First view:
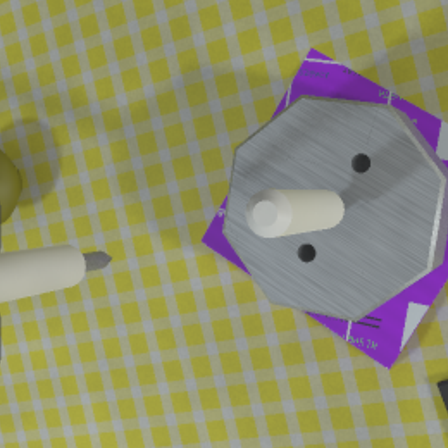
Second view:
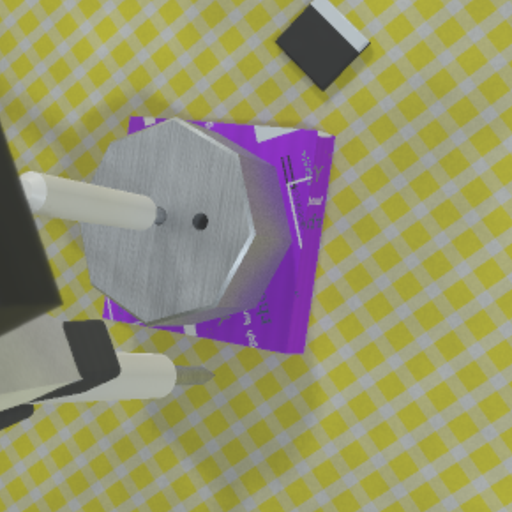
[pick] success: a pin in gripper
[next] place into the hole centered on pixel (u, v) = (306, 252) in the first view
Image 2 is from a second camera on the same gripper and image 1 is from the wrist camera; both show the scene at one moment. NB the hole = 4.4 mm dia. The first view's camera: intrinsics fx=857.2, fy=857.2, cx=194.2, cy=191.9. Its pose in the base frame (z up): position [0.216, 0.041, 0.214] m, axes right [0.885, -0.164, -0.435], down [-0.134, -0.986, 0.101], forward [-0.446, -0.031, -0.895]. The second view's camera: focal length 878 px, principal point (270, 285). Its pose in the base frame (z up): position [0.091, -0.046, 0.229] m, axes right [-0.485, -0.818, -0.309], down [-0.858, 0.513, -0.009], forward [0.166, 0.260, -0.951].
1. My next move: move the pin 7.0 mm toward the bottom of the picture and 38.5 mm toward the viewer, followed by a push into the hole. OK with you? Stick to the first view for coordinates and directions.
Not yet. Tilt the pin's tail end 4° away from the viewer, pivoting on its tip. Then make that move, and push it straight in.
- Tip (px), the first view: (111, 258)
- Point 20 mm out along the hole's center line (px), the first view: (281, 259)
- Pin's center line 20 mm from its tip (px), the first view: (70, 265)
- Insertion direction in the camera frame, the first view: [0.38, 0.00, 0.92]
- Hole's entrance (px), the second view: (200, 221)
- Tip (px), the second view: (214, 375)
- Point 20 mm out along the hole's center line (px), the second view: (156, 213)
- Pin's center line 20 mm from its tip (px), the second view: (163, 375)
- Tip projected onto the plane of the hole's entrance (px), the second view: (257, 369)
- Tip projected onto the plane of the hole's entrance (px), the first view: (152, 251)
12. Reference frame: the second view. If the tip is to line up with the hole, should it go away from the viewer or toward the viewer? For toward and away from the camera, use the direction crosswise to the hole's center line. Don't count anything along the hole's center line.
Away
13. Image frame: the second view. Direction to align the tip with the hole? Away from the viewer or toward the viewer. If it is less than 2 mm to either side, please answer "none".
Away
